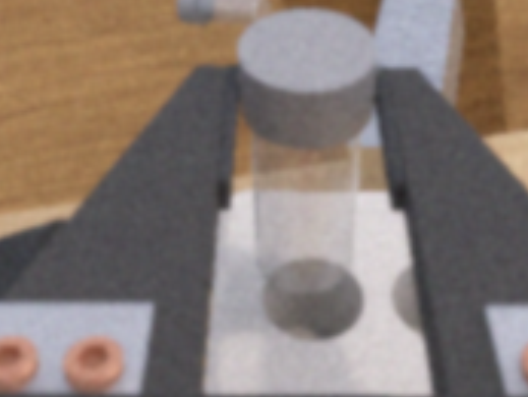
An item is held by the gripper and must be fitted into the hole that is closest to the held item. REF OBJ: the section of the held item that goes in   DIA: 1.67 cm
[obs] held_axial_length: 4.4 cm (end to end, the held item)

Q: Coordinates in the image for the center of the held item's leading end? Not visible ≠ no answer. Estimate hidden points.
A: [304, 257]
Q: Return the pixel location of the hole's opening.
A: [313, 297]
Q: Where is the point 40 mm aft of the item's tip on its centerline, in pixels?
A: [307, 69]
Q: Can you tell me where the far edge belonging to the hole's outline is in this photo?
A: [314, 258]
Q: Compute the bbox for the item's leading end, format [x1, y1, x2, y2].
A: [260, 224, 348, 293]
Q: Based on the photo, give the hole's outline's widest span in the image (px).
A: 103 px
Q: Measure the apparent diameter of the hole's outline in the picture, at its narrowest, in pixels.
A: 83 px
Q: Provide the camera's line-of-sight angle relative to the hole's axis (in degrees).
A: 40°
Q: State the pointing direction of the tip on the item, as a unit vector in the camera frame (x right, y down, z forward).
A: [0.00, 0.83, 0.55]
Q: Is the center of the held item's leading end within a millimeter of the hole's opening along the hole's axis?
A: No
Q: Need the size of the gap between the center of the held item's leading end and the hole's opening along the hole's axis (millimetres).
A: 10.5 mm
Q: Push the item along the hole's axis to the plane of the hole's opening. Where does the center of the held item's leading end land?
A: [302, 298]
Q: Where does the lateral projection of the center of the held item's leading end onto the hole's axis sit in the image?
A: [315, 256]
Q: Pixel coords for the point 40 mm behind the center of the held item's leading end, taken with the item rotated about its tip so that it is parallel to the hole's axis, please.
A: [311, 68]
